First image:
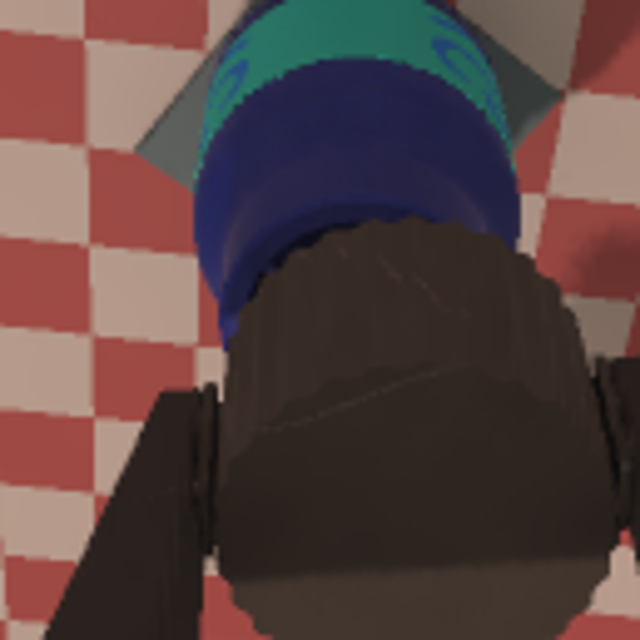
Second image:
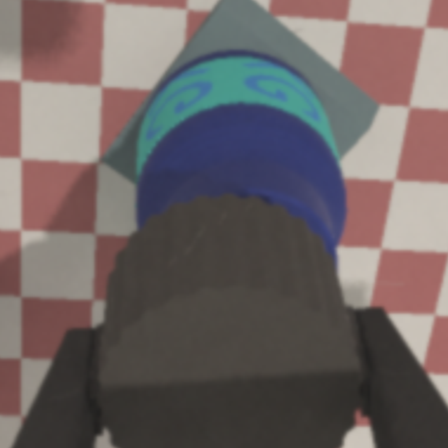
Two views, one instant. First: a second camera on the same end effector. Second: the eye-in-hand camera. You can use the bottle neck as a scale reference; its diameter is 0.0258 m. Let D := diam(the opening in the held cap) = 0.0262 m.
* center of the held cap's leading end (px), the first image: [405, 379]
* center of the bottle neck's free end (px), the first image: [360, 325]
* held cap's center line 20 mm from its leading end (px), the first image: [414, 517]
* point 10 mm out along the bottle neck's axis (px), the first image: [362, 385]
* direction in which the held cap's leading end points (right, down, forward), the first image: [-0.01, -0.62, 0.78]
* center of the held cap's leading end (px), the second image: [222, 301]
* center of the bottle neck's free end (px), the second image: [247, 274]
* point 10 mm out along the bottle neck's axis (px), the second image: [251, 312]
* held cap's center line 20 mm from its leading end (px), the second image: [228, 388]
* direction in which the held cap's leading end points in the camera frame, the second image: [-0.01, -0.62, 0.78]
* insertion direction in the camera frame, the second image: [-0.01, -0.62, 0.78]
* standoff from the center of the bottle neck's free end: 8.1 mm
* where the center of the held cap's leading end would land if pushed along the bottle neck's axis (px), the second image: [220, 270]
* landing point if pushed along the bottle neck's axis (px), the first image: [401, 331]
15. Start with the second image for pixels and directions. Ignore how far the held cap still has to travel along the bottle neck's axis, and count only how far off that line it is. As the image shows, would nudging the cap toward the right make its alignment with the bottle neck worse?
No
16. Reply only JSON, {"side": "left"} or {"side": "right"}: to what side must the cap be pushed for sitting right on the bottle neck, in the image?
{"side": "right"}
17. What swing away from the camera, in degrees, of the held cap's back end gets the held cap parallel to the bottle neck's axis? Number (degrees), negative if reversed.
0
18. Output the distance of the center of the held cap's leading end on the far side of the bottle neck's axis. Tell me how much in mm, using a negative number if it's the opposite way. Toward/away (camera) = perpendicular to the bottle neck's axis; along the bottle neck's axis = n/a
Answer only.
-1.0
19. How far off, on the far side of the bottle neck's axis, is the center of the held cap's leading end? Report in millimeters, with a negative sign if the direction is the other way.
-1.0
